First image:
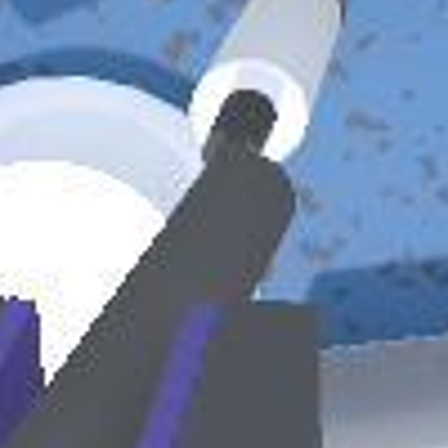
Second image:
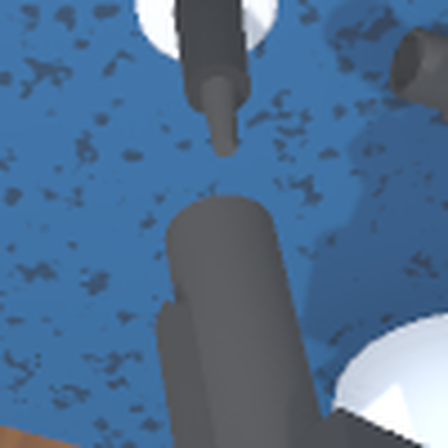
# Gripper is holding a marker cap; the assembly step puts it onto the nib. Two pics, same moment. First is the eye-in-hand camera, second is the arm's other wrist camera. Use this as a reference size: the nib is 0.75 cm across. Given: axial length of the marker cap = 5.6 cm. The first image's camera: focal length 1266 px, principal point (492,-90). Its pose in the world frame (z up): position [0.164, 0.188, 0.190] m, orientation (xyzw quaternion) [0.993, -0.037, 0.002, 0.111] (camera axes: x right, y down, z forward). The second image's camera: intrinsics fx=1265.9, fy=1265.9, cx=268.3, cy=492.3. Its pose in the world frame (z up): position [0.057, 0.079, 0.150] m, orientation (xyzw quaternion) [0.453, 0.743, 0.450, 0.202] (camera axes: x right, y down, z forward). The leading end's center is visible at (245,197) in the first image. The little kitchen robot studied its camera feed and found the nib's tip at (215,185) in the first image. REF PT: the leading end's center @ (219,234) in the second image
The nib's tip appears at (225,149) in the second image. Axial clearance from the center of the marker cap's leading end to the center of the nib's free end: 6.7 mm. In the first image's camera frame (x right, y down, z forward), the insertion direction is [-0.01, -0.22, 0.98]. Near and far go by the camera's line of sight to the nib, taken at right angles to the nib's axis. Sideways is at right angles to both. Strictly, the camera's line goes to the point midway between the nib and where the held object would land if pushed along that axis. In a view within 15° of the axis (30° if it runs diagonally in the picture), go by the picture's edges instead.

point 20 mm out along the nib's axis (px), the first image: (174,274)
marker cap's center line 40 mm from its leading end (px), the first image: (111,416)
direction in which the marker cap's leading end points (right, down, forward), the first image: [0.07, -0.20, 0.98]
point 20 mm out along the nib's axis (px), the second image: (244,307)
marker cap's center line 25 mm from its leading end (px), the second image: (262,435)
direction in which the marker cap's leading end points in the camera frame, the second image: [-0.17, -0.82, 0.55]
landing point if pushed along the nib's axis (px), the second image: (213,185)
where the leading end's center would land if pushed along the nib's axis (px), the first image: (256,171)
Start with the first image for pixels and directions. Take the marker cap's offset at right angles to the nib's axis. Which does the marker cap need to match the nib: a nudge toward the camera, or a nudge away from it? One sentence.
It needs a nudge away from the camera.
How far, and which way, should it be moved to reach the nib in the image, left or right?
3.6 mm left
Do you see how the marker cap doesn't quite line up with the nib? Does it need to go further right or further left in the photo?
It needs to go further left.
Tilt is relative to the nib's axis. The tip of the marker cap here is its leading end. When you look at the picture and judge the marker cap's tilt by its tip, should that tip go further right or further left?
The tip should go further left.
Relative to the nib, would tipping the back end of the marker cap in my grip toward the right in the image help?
Yes
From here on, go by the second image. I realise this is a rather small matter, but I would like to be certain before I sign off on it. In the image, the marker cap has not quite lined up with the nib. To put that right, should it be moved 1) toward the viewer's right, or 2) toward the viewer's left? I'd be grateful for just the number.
1
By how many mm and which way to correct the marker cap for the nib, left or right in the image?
1.5 mm right
